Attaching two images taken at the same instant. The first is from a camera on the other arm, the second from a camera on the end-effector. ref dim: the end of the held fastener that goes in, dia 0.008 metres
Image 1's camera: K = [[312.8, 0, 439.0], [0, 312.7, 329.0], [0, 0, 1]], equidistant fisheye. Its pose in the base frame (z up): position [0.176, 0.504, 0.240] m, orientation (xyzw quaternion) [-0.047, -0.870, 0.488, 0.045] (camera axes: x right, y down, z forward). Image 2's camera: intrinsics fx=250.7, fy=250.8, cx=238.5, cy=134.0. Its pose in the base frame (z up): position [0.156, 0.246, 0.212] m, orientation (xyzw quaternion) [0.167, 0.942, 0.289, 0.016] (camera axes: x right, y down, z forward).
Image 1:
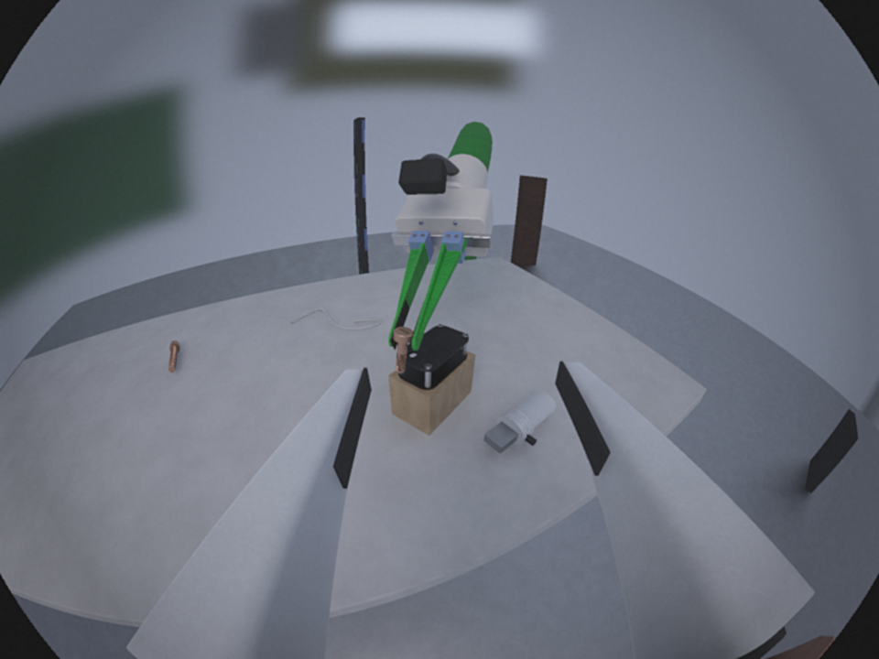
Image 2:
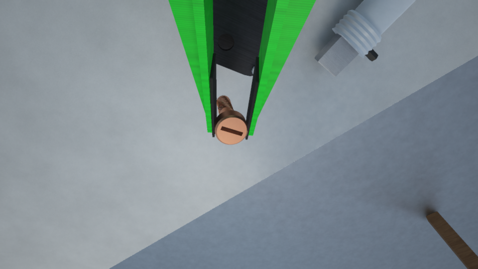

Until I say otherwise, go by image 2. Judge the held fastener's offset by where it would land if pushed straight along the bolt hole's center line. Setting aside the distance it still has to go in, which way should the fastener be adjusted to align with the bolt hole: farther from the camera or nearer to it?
Nearer
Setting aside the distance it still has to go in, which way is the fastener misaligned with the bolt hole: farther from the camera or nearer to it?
Farther
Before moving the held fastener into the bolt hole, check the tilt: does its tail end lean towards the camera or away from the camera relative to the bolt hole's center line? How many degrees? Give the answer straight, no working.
4° towards
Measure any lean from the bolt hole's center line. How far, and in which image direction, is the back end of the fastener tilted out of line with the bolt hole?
6° to the right
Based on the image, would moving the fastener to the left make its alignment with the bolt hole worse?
Yes
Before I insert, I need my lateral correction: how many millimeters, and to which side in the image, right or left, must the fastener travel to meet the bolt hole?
3.2 mm, right
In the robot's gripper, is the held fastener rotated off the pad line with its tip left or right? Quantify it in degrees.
10° left
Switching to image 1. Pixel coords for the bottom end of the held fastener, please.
(400, 369)
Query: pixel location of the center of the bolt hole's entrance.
(413, 354)
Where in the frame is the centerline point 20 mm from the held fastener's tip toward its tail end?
(402, 348)
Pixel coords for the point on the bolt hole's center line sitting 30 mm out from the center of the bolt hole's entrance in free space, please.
(413, 325)
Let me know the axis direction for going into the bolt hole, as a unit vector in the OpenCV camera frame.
[-0.03, 0.85, 0.52]
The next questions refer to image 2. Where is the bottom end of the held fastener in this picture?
(223, 101)
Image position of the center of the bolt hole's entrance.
(225, 42)
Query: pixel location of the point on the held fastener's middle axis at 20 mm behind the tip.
(227, 116)
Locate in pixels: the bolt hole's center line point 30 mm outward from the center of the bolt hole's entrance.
(227, 59)
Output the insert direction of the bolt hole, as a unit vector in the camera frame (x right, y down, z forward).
[-0.07, -0.55, 0.83]
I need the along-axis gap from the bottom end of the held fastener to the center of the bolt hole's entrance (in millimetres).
5.9
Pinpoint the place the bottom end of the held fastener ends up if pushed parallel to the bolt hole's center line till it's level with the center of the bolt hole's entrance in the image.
(223, 97)
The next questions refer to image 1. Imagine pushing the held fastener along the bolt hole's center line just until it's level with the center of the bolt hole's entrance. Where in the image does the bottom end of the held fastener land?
(400, 375)
